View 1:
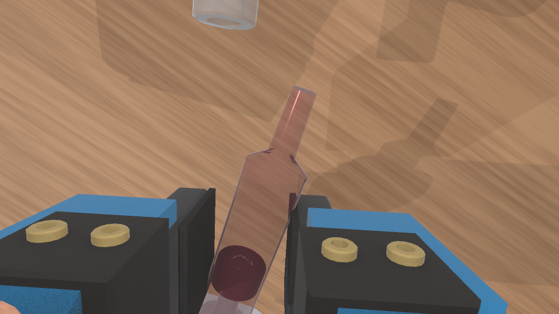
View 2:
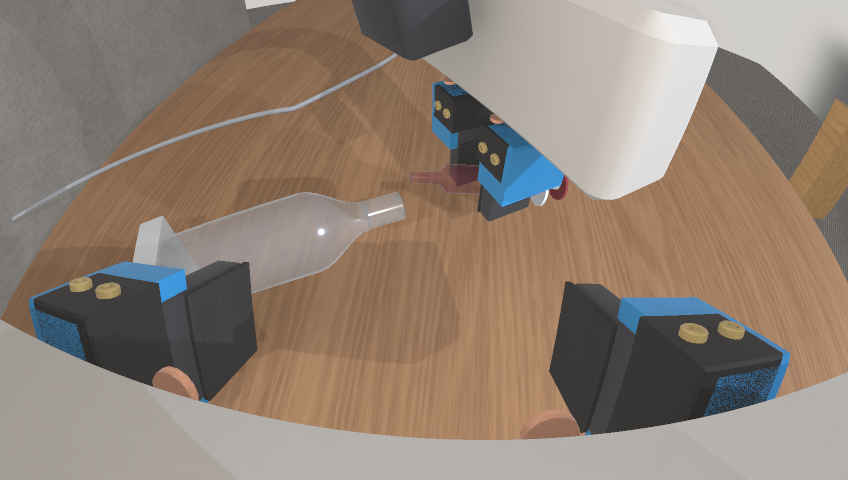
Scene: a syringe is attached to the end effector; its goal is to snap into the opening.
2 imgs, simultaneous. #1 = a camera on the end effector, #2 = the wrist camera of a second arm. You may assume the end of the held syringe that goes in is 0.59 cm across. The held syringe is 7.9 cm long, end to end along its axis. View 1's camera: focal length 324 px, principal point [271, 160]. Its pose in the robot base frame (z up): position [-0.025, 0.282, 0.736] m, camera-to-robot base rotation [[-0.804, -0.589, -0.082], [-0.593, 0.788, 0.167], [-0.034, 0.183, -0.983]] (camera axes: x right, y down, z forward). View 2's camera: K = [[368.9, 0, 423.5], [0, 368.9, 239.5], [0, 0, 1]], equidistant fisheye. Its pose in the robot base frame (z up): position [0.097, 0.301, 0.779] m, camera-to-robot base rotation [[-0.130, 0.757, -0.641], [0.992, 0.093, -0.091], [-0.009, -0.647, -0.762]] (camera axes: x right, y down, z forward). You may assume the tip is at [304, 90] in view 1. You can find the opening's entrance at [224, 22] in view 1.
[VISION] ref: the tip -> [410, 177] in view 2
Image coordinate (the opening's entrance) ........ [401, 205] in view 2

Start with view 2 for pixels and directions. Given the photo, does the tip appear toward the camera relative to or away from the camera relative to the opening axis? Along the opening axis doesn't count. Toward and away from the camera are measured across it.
away
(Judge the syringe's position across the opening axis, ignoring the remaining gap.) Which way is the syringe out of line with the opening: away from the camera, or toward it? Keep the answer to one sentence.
It is out of line away from the camera.
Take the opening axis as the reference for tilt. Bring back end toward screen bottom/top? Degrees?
Toward screen top, 16°
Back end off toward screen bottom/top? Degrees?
Toward screen bottom, 16°
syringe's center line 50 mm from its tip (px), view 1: [233, 284]
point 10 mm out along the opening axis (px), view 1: [219, 78]
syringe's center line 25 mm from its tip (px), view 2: [463, 178]
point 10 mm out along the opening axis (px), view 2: [423, 198]
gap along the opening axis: 10 mm
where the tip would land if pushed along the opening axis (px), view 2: [389, 182]
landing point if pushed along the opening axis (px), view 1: [312, 34]
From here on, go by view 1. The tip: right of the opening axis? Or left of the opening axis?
right
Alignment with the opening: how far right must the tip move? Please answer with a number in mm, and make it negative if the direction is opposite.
-16
